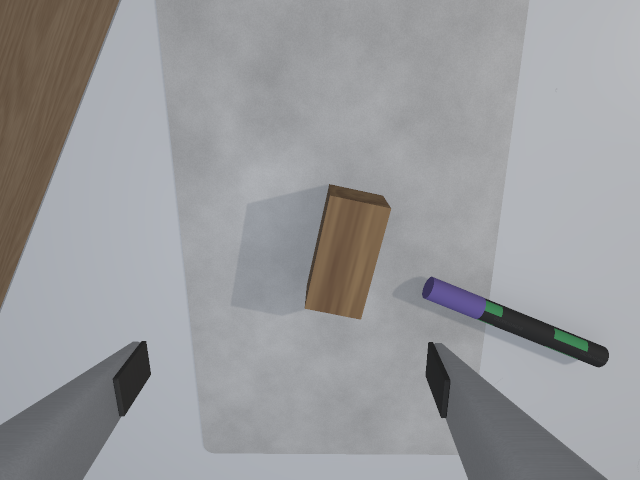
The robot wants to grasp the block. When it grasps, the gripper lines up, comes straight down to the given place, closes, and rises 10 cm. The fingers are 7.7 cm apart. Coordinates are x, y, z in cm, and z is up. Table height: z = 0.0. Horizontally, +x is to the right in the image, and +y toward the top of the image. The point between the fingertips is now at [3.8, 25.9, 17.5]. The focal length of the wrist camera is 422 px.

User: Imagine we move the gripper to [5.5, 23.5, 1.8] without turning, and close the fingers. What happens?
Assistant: It's held firmly, and lifts cleanly.
